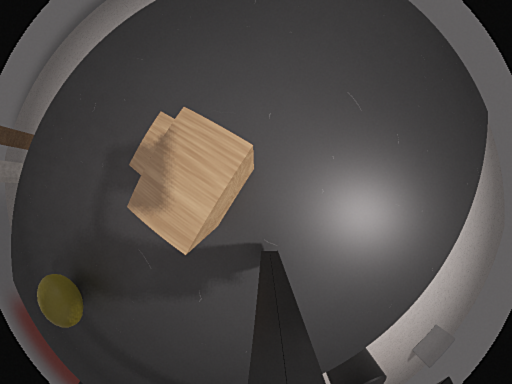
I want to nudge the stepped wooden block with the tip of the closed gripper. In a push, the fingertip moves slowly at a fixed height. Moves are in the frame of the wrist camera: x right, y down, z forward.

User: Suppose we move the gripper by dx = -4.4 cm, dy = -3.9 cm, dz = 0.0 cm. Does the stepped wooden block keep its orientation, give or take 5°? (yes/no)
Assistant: no
